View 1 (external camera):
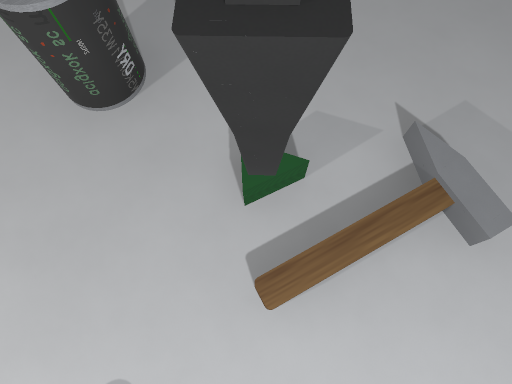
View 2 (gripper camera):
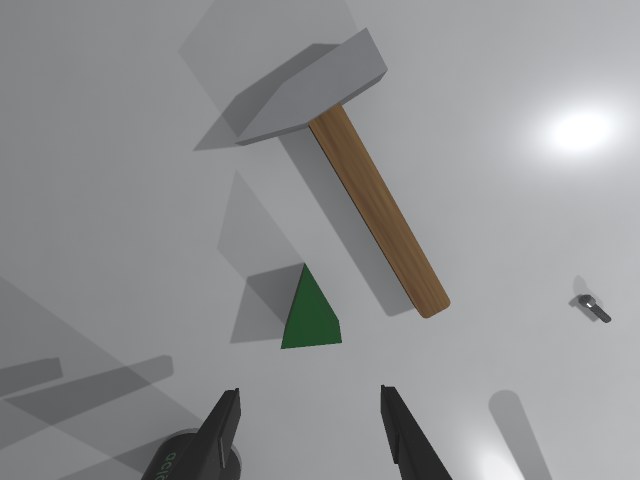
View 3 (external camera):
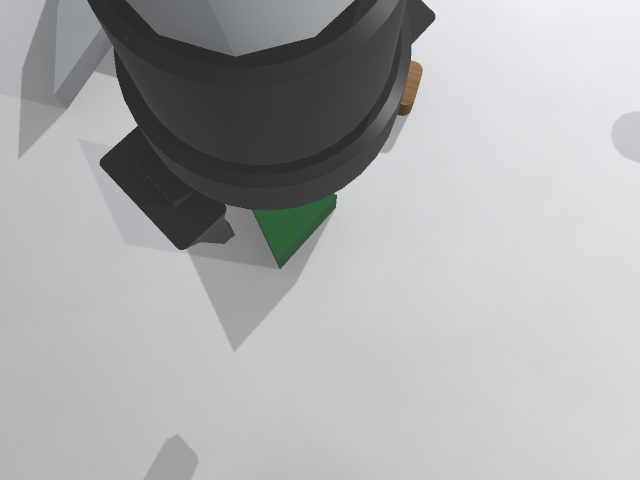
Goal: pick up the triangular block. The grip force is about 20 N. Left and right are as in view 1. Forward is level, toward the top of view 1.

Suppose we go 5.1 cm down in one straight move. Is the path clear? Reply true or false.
true
